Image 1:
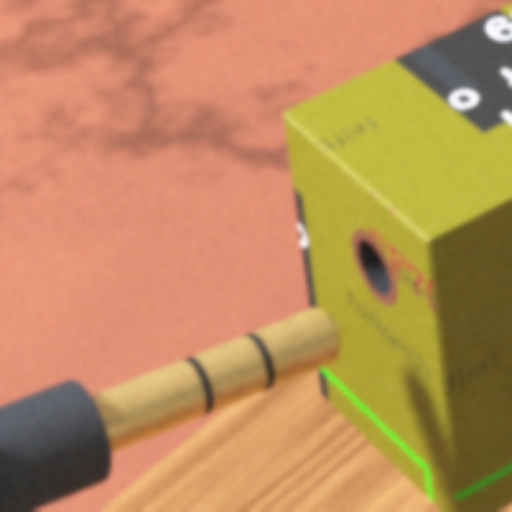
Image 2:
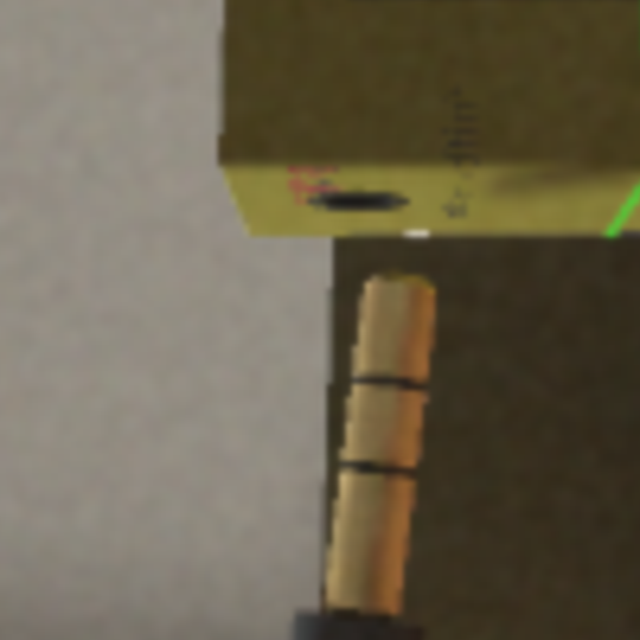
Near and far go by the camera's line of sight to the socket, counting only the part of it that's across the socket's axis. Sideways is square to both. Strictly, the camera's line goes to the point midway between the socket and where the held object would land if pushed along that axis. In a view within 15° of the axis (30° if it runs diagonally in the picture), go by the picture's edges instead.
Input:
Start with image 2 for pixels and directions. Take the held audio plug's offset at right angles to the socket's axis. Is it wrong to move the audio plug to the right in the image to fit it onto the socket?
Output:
Yes

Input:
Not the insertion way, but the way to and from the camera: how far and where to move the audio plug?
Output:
1.9 mm farther from the camera

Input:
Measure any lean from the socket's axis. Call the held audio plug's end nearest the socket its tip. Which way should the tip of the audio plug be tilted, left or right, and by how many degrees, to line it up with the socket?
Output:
Left, 7 degrees

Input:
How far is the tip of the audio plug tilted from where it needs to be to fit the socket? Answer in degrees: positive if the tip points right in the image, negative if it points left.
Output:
+7°

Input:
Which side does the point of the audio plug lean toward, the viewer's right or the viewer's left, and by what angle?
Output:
The viewer's right, 7°
